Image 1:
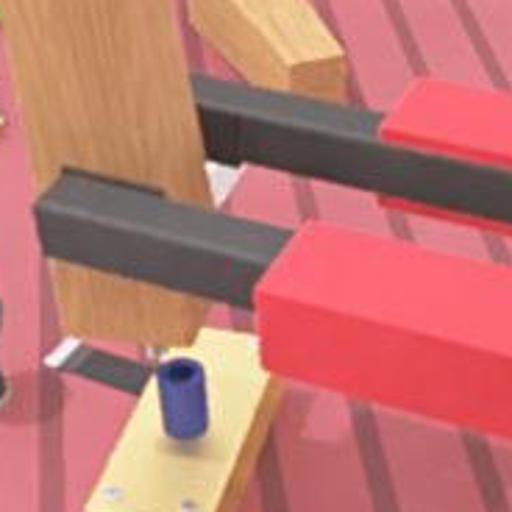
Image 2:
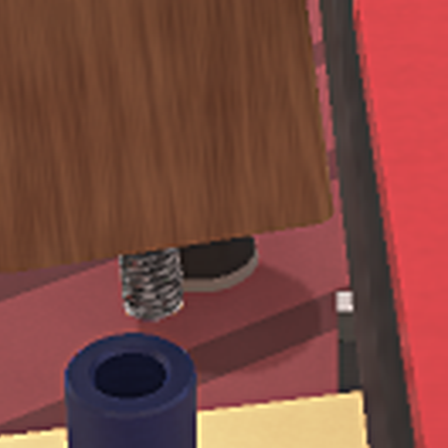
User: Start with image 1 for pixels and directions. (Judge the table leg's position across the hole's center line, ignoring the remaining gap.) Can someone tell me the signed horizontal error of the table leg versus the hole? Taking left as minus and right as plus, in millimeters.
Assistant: -4.6 mm
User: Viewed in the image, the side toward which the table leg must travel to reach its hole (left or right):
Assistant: Right
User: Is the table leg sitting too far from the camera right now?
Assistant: Yes
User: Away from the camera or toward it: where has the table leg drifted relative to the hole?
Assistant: Away from it
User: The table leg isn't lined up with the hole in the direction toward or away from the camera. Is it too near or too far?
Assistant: Too far
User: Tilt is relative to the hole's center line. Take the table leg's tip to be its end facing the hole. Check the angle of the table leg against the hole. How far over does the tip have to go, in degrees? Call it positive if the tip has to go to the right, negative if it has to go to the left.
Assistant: -4°
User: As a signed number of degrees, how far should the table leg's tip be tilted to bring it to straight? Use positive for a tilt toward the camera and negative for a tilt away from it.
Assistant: +2°
